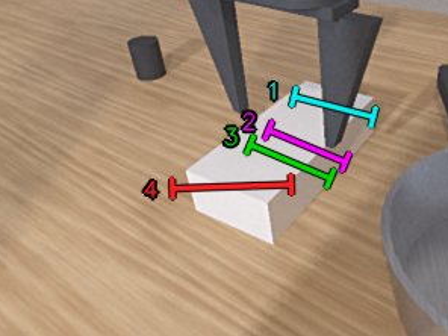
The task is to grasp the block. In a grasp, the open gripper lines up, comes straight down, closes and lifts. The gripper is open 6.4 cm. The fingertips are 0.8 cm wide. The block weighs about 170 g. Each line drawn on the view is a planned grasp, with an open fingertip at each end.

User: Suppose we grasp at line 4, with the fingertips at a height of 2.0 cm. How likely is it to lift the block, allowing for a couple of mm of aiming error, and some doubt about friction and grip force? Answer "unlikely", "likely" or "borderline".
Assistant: unlikely
